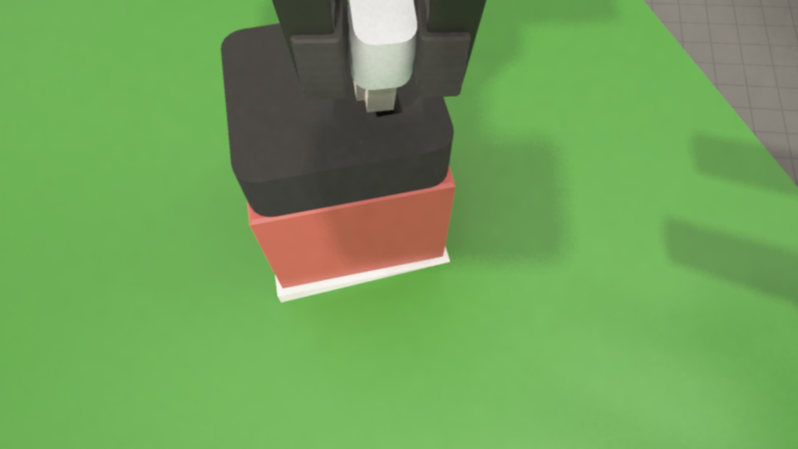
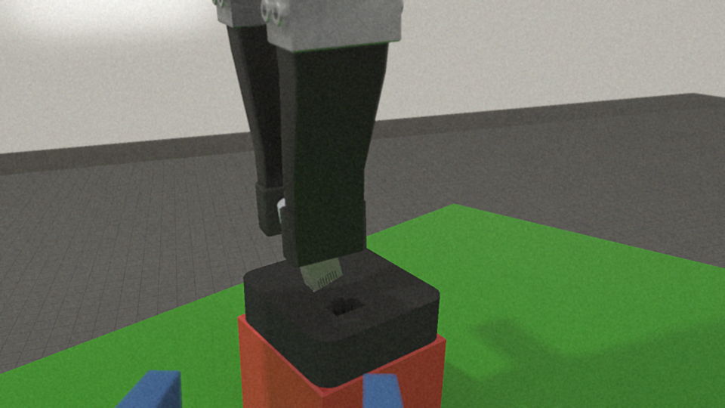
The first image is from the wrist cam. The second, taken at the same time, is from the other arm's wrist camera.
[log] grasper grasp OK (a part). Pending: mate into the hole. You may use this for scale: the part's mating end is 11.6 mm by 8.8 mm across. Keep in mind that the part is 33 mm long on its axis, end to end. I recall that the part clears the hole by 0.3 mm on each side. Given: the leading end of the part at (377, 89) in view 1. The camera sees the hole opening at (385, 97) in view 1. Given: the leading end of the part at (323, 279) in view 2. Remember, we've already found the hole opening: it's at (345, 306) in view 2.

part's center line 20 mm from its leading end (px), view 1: (380, 46)
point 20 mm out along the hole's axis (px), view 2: (345, 255)
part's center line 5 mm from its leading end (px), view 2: (320, 268)
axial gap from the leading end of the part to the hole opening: 11 mm
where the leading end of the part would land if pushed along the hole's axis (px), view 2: (323, 308)
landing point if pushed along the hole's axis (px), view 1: (378, 119)
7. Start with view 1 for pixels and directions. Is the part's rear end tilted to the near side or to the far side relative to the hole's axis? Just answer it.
near side
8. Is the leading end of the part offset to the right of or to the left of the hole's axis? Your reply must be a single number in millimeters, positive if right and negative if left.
-2
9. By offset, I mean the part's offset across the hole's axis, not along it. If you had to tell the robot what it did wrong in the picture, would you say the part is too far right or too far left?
I'd say it's too far left.
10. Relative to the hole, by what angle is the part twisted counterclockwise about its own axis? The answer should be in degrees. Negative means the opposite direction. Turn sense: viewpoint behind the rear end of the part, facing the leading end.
-4
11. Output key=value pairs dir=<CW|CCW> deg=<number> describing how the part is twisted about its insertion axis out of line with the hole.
dir=CW deg=4
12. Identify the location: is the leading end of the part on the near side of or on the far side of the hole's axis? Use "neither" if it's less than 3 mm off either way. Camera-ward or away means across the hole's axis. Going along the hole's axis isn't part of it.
near side
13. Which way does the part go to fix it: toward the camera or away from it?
Away from the camera, 7 mm.
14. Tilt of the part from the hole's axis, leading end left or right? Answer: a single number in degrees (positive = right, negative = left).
-4
